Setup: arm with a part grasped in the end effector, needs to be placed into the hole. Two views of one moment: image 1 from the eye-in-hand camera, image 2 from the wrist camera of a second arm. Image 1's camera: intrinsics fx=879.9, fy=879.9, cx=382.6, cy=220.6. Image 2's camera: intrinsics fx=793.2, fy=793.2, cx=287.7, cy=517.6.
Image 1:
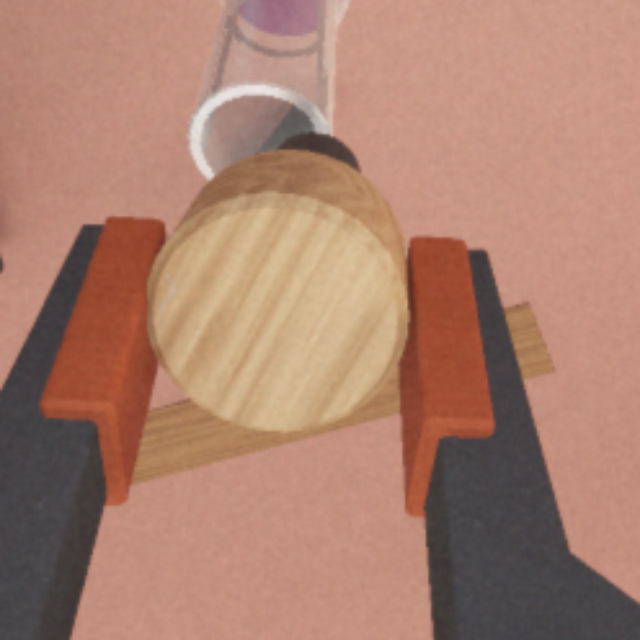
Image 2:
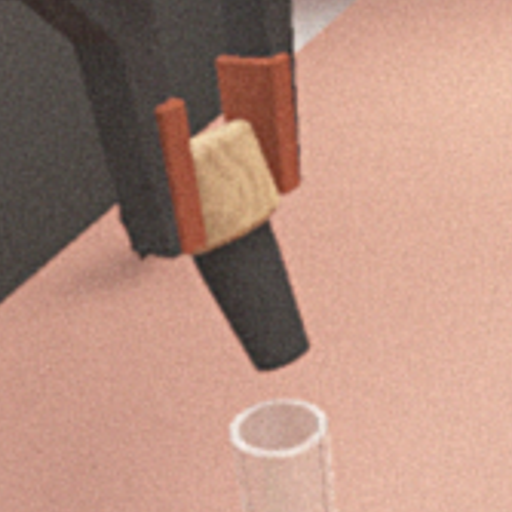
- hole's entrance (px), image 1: (260,145)
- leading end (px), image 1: (313,178)
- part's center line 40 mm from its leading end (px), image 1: (277,315)
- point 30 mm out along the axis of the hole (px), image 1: (237,293)
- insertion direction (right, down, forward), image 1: [-0.02, -0.62, 0.79]
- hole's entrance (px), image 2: (278,425)
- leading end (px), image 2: (282,356)
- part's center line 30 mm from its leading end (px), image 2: (217,210)
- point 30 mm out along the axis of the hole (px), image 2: (259,285)
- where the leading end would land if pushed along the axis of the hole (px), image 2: (287,403)
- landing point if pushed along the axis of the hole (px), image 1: (316,132)
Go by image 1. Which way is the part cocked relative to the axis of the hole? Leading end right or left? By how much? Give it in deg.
right, 4.4 degrees
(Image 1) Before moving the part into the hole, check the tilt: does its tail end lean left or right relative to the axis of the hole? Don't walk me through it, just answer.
left
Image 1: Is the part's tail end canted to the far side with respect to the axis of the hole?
no
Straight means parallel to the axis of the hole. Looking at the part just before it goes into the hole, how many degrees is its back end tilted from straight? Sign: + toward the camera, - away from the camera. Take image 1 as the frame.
+18.2°
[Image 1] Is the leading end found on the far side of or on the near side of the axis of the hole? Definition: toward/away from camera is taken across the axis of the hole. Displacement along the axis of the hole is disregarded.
near side
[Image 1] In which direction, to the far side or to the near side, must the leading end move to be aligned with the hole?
far side
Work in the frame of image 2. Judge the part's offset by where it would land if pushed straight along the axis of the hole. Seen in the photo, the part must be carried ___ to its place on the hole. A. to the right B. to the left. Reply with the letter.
B
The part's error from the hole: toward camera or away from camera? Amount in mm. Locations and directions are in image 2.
Away from camera, 7.8 mm.
